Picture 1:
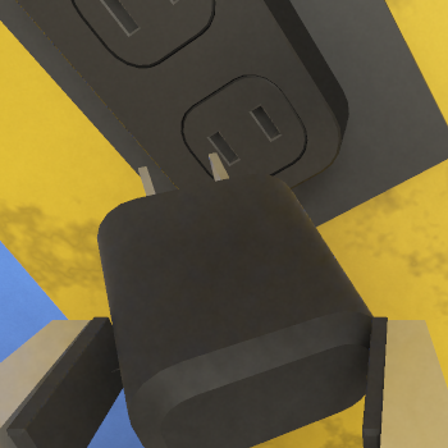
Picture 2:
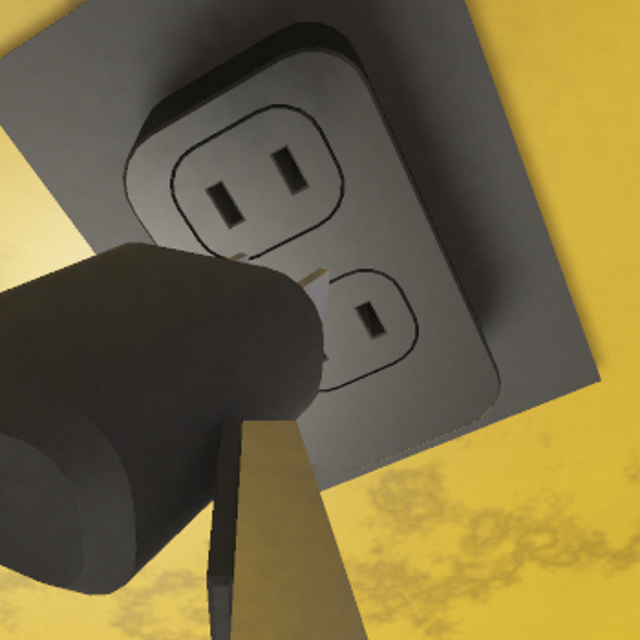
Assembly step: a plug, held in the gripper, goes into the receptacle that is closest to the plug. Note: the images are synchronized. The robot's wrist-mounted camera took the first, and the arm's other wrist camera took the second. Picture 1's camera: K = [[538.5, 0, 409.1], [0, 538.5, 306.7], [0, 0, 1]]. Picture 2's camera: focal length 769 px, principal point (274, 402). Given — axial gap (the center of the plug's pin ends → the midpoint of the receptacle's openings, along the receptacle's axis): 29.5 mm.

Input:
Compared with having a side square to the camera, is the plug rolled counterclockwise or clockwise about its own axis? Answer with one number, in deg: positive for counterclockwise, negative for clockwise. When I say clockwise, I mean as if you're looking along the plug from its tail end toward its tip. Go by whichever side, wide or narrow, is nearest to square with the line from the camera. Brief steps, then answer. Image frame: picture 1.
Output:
Across its tip, its midline runs from (142, 182) to (219, 166)
Square to the camera, that would run from (144, 185) to (218, 163)
So it's rolled about 5° clockwise
Final answer: -5
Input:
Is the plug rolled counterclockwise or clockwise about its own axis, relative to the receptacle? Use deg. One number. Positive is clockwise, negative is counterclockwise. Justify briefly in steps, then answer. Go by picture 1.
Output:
Across its tip, its midline runs from (142, 182) to (219, 166)
Matched to the receptacle, that would run from (153, 196) to (210, 151)
So it's rolled about 29° clockwise
Final answer: +29
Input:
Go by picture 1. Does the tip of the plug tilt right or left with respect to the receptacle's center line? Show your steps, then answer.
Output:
Tip at (182, 174)
50 mm back along its center line: (254, 352)
If it were straight, that would be at (38, 342)
The difference has a component of 181.4 px right
At about 7.94 px/mm, that's 181.4 / 7.94 = 22.8 mm
Its tail end leans asin(22.8 / 50) = 27° that way, so its tip points left
Final answer: left
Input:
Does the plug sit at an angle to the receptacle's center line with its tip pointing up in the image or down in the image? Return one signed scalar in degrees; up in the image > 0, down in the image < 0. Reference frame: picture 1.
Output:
+8
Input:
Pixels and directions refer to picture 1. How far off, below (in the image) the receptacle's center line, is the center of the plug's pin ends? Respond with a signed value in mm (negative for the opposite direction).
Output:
-2.8
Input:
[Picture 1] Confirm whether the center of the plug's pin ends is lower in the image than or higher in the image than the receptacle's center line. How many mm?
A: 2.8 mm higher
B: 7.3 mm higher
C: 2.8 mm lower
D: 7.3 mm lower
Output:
A
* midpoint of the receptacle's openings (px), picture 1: (244, 136)
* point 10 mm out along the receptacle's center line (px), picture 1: (233, 151)
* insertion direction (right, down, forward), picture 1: [0.00, -0.60, 0.80]
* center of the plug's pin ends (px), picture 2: (283, 281)
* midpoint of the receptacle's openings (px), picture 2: (257, 188)
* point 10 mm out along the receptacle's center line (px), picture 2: (256, 210)
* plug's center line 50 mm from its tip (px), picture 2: (37, 434)
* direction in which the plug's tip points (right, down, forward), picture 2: [0.46, -0.40, 0.79]
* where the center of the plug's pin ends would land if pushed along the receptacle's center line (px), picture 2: (282, 203)
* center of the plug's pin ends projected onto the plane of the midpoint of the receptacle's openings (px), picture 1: (224, 124)
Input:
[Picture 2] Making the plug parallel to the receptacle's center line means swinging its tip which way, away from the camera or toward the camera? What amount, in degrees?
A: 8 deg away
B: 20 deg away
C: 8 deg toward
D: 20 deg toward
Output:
C
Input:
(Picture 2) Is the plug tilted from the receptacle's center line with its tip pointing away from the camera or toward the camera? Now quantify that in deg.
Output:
away, 8 deg
